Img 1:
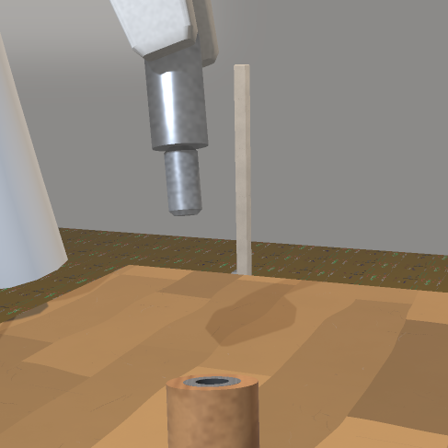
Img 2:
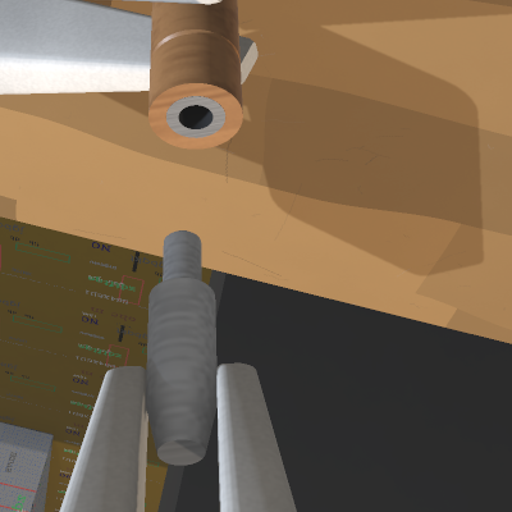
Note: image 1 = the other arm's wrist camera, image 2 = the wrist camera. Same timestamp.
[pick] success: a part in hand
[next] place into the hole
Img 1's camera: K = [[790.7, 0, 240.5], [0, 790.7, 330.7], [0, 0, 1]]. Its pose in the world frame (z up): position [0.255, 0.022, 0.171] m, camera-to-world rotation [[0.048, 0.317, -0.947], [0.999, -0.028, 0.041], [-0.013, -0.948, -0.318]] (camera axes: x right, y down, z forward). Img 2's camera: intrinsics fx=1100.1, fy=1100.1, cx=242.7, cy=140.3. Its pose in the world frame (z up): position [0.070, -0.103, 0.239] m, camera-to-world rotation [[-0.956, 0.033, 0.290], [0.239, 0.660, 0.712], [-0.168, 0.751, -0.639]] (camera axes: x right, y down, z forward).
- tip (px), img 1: (186, 215)
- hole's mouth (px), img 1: (212, 381)
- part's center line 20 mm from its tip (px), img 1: (175, 90)
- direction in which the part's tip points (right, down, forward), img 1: [0.08, 0.99, 0.10]
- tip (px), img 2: (182, 239)
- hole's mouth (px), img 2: (195, 117)
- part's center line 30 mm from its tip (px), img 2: (181, 417)
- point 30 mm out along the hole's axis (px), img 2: (197, 262)
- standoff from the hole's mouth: 2.8 cm
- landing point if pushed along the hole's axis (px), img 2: (182, 104)
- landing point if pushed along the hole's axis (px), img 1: (191, 383)
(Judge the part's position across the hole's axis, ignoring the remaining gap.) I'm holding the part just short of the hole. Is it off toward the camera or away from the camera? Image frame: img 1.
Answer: It's off toward the camera.
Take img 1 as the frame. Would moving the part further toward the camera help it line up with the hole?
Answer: No
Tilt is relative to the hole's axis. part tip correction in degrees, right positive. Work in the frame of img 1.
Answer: -3
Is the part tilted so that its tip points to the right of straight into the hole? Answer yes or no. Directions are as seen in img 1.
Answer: yes
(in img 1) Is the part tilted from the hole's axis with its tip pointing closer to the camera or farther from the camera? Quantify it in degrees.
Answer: closer, 1 deg
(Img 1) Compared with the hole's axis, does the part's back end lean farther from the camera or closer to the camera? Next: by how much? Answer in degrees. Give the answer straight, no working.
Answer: farther, 1 deg
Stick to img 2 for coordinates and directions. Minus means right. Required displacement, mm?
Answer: -2 mm
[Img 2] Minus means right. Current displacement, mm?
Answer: 2 mm
